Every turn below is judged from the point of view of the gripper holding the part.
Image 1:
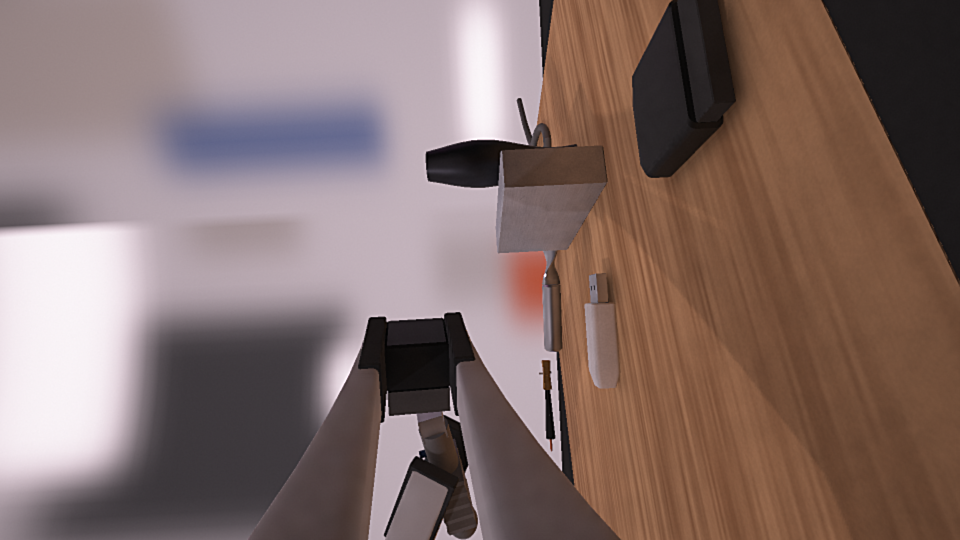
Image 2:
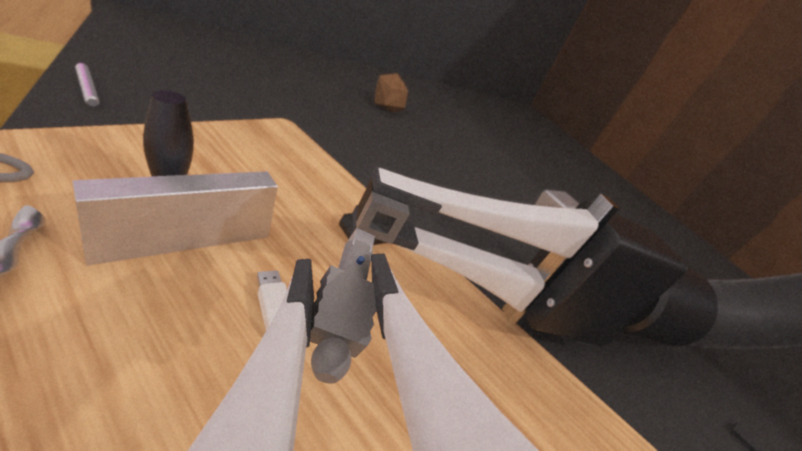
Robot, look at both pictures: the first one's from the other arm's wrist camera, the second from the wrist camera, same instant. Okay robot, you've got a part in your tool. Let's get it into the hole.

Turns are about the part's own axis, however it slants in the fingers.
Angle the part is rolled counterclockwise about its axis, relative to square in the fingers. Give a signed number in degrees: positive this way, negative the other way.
-25
